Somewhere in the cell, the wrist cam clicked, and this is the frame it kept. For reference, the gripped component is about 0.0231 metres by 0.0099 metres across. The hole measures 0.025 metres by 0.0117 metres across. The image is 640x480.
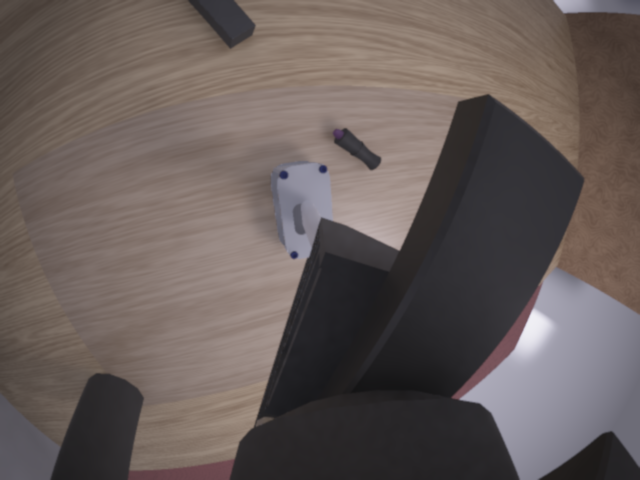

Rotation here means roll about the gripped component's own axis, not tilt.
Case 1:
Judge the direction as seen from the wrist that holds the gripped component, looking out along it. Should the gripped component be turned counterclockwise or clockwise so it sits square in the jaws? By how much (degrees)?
23° clockwise
